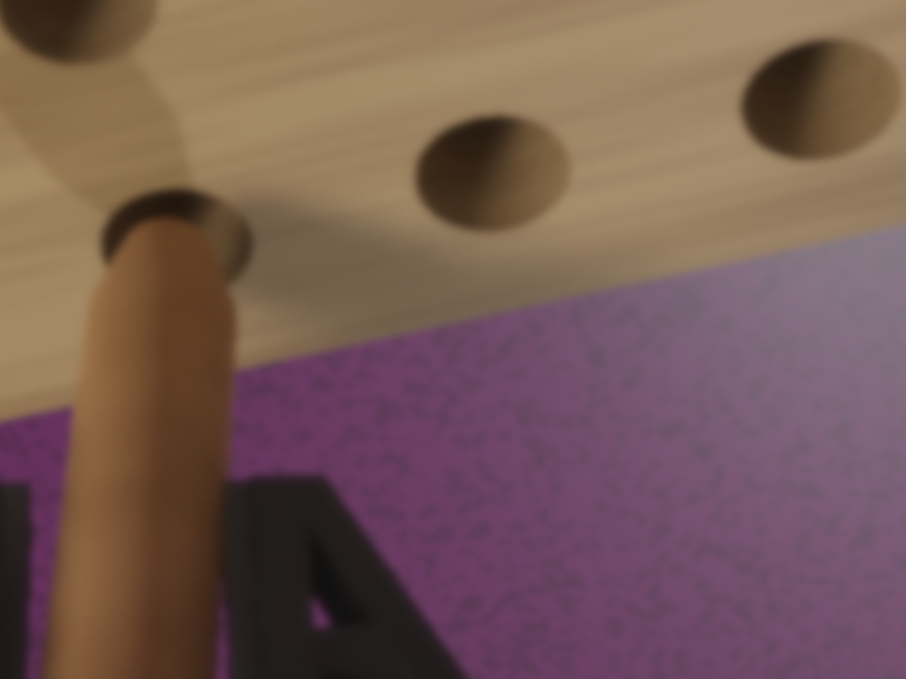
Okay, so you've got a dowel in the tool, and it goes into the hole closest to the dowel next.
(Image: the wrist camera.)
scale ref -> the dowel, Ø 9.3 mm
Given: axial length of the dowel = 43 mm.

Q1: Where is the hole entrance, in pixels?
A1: (176, 245)
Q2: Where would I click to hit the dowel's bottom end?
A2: (168, 252)
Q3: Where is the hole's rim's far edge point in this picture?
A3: (176, 301)
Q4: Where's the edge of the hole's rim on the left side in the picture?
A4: (99, 245)
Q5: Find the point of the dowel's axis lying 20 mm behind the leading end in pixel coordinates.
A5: (144, 509)
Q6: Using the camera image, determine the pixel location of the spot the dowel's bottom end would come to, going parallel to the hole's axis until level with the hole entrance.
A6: (168, 225)
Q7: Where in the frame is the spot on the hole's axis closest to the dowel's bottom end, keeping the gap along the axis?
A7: (176, 272)
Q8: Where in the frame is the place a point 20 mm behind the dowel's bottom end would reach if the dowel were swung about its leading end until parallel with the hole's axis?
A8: (168, 509)
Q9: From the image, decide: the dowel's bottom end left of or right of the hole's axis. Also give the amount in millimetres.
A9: 0 mm
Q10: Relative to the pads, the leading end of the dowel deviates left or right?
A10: Right
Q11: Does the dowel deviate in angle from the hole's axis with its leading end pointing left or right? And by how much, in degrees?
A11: 4.0° right
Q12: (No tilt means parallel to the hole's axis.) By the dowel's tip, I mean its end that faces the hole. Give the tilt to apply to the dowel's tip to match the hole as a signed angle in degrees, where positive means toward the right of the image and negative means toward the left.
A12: -4.0°
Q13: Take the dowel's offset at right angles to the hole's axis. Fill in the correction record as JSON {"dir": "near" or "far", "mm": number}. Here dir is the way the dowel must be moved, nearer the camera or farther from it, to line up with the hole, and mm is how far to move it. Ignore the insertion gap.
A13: {"dir": "far", "mm": 2}
